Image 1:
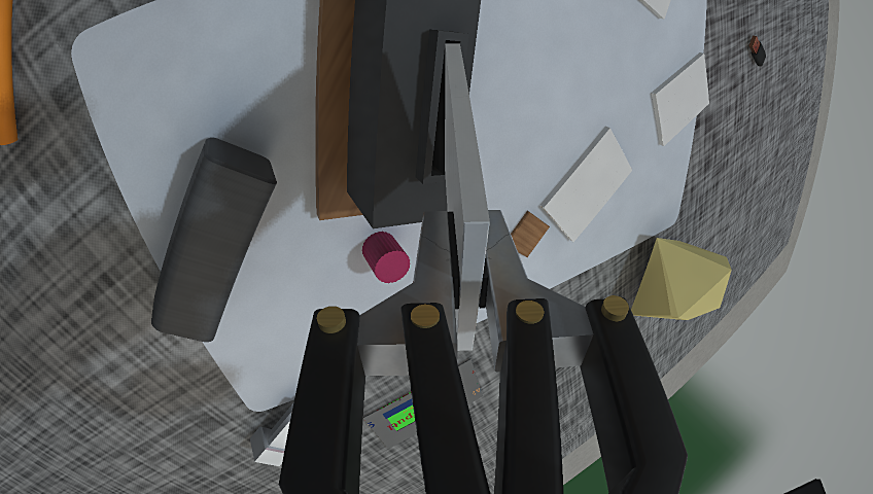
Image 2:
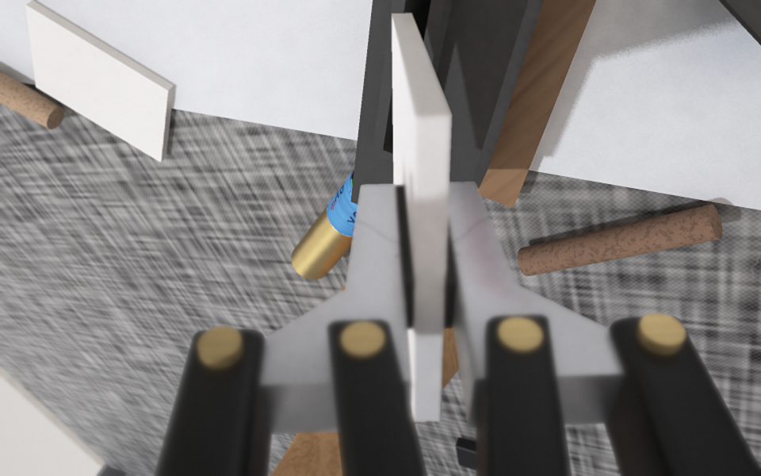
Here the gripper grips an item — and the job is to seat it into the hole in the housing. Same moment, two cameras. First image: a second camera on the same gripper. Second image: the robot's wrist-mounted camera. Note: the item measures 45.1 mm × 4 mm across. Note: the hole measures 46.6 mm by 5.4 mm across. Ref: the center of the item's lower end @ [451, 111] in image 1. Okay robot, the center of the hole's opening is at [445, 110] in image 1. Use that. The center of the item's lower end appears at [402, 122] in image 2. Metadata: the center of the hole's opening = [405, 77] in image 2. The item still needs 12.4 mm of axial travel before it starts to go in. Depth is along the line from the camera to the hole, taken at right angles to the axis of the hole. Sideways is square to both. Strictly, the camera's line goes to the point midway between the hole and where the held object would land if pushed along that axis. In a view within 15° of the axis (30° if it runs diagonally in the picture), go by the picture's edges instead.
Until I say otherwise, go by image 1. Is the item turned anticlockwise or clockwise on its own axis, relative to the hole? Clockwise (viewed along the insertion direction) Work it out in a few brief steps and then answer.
Across its leading end, its midline runs from [444, 112] to [458, 111]
Matched to the hole, that would run from [445, 110] to [458, 112]
So it's rolled about 12° anticlockwise
Answer: Anticlockwise
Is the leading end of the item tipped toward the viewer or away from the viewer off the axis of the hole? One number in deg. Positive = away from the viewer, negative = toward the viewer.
12
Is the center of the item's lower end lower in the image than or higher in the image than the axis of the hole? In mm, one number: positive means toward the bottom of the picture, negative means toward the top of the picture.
-0.4
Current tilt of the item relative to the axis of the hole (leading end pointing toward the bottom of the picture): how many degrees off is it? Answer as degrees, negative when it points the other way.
-28
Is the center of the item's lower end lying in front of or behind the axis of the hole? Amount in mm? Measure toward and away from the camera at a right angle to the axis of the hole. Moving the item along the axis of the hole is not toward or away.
In front, 5.1 mm
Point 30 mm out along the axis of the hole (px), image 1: [495, 135]
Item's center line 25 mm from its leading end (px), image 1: [456, 165]
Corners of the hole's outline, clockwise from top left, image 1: [445, 40], [460, 41], [444, 174], [431, 175]
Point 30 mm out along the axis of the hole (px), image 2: [349, 154]
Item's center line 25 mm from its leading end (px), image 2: [409, 166]
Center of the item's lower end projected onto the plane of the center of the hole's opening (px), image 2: [422, 92]
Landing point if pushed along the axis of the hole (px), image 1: [433, 103]
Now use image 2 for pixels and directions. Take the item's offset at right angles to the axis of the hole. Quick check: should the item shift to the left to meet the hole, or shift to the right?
It should shift to the left.
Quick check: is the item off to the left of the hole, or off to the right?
It's off to the right.
